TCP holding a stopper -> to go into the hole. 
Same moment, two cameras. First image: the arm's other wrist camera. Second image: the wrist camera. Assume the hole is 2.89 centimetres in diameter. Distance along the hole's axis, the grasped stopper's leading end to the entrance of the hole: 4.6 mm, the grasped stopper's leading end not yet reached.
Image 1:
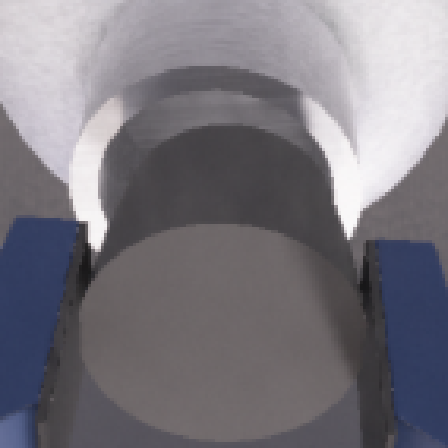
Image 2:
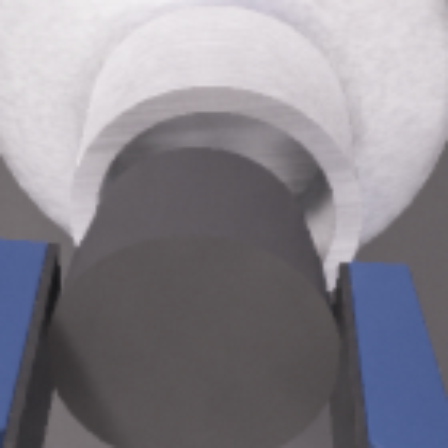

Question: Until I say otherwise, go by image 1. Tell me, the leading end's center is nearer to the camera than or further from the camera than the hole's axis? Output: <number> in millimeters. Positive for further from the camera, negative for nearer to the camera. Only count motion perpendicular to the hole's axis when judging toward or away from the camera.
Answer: -0.4
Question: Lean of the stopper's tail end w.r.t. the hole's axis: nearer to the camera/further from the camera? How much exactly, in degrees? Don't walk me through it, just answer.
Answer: 0°
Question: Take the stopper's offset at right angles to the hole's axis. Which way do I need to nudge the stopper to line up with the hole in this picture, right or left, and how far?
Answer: Left, 1.8 mm
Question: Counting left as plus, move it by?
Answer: 1.8 mm
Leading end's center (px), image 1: (231, 214)
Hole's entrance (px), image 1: (217, 195)
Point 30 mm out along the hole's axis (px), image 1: (206, 357)
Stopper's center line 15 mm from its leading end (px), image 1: (227, 292)
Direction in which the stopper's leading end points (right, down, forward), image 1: [-0.08, -0.65, 0.76]
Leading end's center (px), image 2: (201, 241)
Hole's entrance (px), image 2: (217, 220)
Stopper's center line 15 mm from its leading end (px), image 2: (198, 314)
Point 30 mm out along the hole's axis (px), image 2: (212, 371)
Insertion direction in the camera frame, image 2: [-0.09, -0.60, 0.79]
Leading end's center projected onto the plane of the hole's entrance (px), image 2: (202, 221)
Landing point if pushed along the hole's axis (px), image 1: (232, 193)
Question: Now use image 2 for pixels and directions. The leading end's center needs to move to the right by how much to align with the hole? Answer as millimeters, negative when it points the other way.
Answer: 1.8
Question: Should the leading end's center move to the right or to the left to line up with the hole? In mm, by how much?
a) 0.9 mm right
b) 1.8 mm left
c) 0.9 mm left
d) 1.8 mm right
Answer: d
